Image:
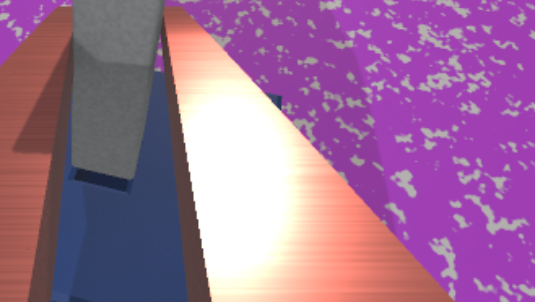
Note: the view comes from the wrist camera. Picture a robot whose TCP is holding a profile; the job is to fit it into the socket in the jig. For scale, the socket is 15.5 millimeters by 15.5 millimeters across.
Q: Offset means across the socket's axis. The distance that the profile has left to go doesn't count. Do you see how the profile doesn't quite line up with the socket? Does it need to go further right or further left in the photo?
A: It needs to go further left.

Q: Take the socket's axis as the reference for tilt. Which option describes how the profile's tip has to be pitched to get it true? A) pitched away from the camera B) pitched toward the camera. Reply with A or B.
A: A

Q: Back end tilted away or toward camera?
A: away

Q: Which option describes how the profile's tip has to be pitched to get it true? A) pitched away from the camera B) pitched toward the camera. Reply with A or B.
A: A

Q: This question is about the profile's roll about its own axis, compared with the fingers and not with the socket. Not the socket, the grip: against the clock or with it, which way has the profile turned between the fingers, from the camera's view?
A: with

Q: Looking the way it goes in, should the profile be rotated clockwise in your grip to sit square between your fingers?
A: No

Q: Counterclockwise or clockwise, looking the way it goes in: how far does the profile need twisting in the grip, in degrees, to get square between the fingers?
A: counterclockwise, 12 degrees

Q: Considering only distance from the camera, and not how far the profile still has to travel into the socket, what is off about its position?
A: It is too close to the camera

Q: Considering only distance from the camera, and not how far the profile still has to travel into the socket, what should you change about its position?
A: Move it farther from the camera

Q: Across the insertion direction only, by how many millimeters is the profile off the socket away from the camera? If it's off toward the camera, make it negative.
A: -11.5 mm

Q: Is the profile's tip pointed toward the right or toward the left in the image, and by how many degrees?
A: Toward the left, 4°
